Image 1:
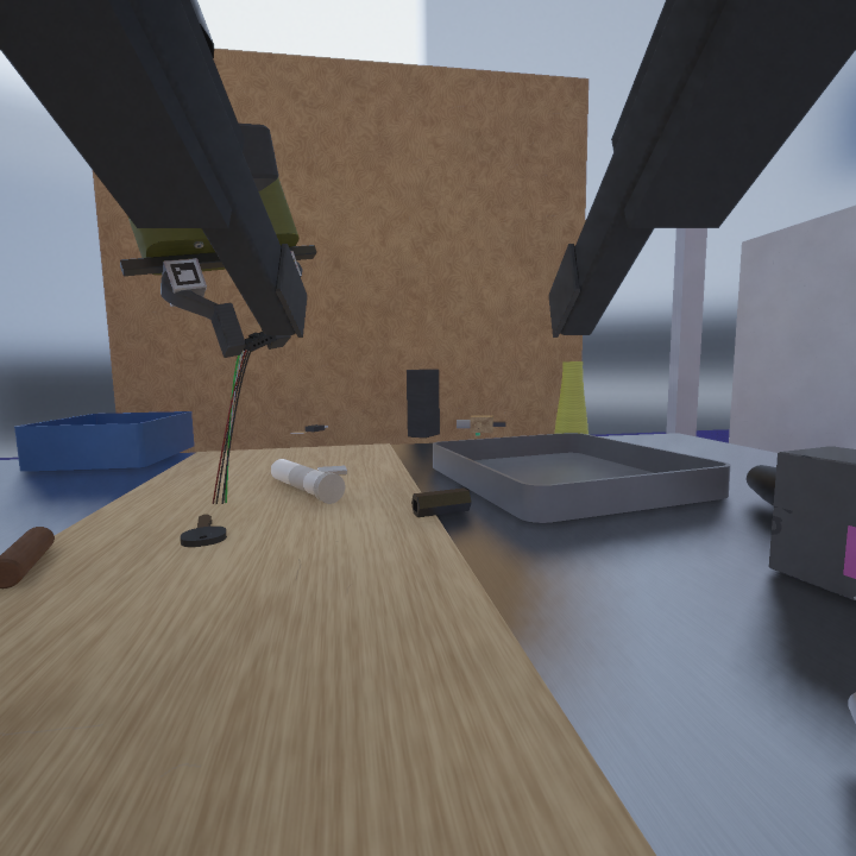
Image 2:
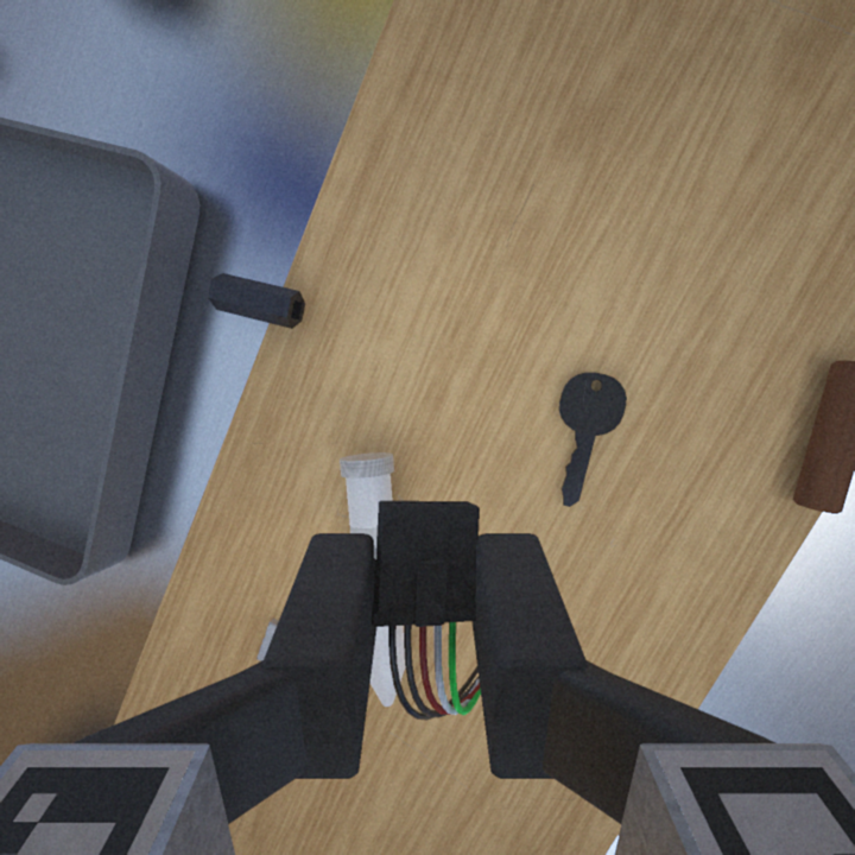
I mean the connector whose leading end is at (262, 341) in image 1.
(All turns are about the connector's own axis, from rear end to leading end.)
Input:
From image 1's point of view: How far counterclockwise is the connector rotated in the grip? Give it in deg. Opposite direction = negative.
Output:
14.8
